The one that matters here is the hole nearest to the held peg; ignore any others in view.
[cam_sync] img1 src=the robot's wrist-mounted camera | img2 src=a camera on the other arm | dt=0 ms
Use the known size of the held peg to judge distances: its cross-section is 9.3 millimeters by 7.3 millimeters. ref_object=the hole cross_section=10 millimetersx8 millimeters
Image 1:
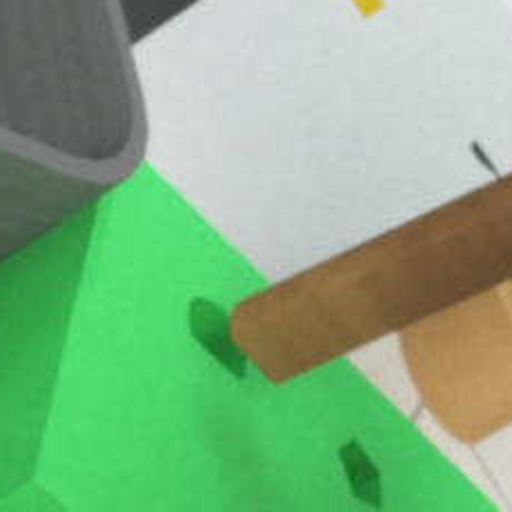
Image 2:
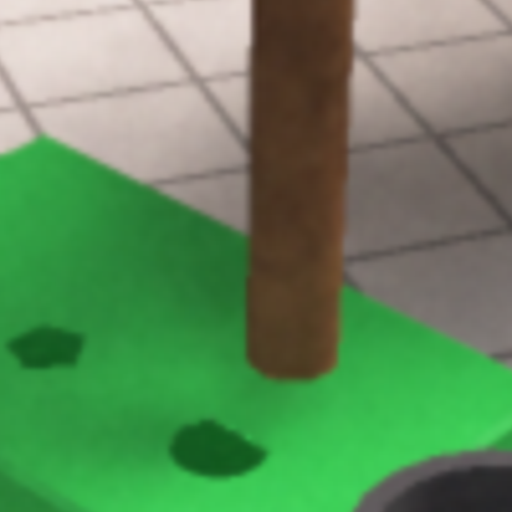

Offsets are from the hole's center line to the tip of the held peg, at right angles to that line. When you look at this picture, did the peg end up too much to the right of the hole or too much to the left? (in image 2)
right
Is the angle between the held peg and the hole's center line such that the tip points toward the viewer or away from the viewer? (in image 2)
toward
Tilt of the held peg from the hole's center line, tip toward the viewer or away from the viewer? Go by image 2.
toward
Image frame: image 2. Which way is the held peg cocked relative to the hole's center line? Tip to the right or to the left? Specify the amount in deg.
left, 0.7 deg
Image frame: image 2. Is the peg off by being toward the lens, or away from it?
Away from the lens, 4.3 mm.
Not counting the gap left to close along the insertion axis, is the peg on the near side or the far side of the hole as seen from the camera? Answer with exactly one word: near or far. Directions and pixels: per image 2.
far
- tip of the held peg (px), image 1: [252, 345]
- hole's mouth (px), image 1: [218, 338]
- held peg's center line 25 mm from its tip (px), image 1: [462, 247]
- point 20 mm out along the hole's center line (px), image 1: [367, 246]
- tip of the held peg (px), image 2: [292, 363]
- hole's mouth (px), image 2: [219, 446]
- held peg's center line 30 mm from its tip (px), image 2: [301, 62]
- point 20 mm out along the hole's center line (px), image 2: [216, 274]
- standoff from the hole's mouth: 7.3 mm
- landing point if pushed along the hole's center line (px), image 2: [291, 422]
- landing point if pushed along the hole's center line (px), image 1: [196, 379]
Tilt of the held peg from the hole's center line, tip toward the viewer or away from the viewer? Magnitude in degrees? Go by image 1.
away, 2.2 deg
